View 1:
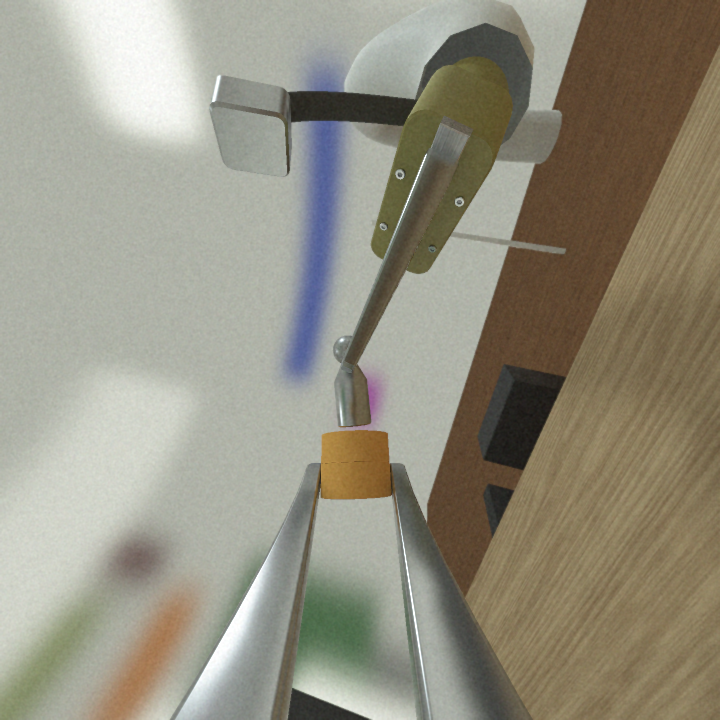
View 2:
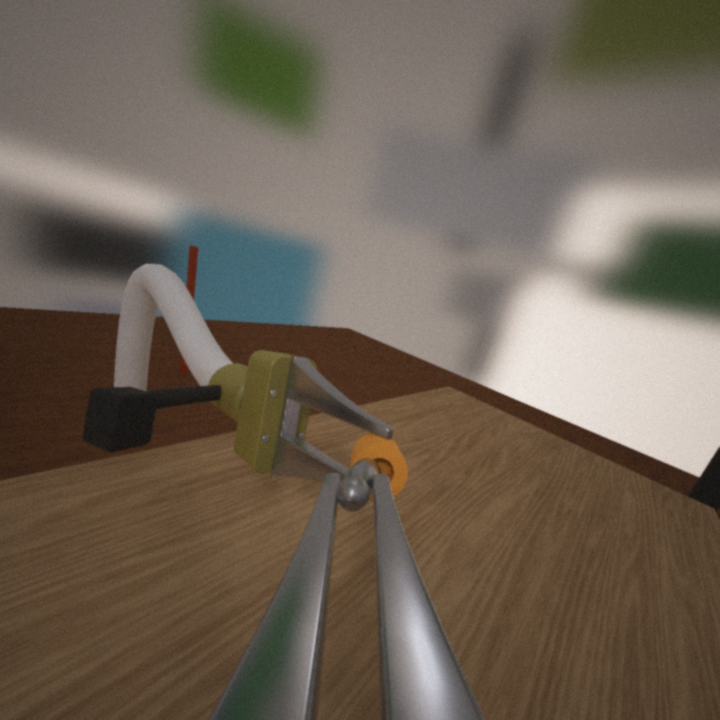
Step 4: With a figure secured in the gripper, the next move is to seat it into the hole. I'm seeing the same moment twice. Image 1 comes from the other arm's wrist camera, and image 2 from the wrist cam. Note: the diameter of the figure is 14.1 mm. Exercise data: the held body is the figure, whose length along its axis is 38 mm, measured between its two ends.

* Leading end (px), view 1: (354, 425)
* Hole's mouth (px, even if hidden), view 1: (354, 434)
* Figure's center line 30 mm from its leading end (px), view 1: (347, 353)
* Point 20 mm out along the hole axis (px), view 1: (353, 389)
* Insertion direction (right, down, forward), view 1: [0.03, 0.93, -0.36]
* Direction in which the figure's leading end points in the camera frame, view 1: [0.10, 0.99, -0.13]
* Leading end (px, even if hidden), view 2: (367, 472)
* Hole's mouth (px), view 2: (379, 472)
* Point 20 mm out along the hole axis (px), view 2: (383, 489)
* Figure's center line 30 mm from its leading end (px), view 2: (353, 492)
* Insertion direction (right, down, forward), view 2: [-0.02, 0.01, 1.00]
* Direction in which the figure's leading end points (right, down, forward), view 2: [0.19, 0.12, 0.97]
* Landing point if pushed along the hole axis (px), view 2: (366, 470)
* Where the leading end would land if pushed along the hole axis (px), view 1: (354, 432)
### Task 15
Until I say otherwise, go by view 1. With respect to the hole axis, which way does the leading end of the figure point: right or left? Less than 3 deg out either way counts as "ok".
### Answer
Right
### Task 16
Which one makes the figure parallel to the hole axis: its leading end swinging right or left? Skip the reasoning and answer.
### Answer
Left
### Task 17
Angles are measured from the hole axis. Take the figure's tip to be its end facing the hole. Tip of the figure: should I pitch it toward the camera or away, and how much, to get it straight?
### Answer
Toward, 13°
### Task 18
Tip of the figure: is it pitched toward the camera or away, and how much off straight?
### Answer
Away, 13°
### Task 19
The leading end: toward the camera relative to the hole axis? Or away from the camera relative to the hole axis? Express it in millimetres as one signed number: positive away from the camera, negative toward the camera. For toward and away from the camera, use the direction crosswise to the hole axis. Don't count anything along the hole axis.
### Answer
-6.4
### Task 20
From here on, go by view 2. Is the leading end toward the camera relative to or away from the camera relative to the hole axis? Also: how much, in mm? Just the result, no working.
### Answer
Toward, 2.1 mm
